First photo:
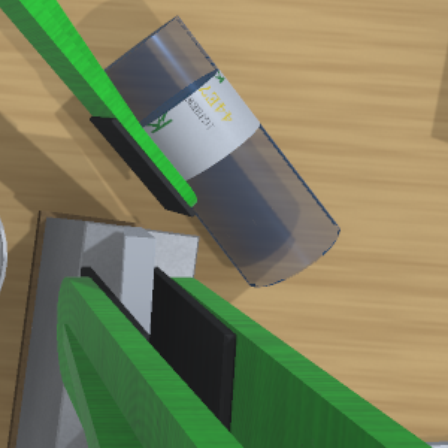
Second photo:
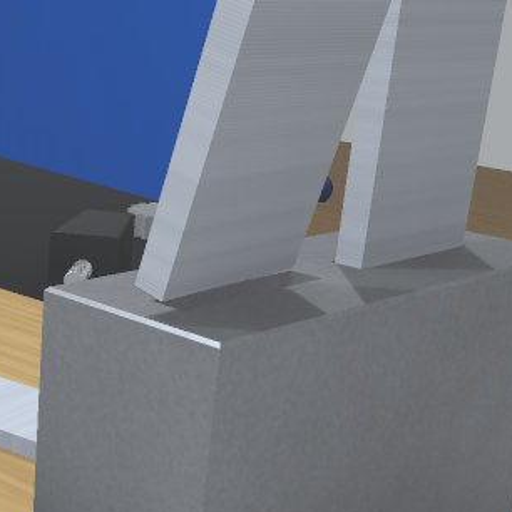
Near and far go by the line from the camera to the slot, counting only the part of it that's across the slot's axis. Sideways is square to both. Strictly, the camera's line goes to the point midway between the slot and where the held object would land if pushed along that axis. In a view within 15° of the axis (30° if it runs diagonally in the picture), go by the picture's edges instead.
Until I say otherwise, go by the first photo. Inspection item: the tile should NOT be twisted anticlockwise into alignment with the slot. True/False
True
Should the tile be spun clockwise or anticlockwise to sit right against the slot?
clockwise
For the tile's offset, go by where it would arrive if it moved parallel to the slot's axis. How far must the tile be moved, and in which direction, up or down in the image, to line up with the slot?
6.0 mm down
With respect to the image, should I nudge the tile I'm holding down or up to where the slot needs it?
down
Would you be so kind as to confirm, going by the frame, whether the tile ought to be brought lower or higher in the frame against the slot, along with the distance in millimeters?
Lower, 6.0 mm
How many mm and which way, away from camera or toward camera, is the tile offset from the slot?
3.2 mm toward the camera.
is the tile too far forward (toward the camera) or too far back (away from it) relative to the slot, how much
too far forward, 3.2 mm
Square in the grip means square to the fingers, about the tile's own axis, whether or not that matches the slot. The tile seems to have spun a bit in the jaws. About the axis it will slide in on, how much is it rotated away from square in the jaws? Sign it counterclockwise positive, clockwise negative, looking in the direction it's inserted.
-3.7°
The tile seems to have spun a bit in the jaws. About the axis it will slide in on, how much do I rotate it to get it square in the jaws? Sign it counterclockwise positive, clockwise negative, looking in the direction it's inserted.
3.7°
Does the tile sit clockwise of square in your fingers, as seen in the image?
Yes
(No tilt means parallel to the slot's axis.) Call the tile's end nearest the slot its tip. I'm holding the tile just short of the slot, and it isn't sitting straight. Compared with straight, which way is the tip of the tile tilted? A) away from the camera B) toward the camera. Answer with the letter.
A
